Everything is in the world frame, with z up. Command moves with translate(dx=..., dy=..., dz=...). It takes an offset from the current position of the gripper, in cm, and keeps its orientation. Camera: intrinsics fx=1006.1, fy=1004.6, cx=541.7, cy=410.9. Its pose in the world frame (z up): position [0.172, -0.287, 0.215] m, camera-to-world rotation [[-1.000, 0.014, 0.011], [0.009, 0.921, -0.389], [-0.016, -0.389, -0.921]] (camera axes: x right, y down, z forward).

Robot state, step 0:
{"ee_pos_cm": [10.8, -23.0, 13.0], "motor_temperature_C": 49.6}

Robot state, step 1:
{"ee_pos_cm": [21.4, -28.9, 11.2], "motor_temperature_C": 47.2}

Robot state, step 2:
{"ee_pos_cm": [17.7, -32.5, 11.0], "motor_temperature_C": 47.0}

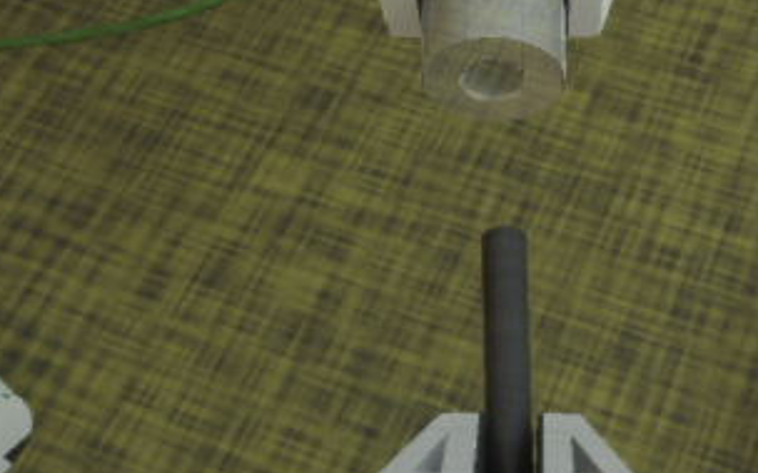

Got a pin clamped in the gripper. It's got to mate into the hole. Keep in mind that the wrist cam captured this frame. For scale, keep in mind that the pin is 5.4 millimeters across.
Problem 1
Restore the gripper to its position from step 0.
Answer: translate(dx=-6.9, dy=9.5, dz=2.0)
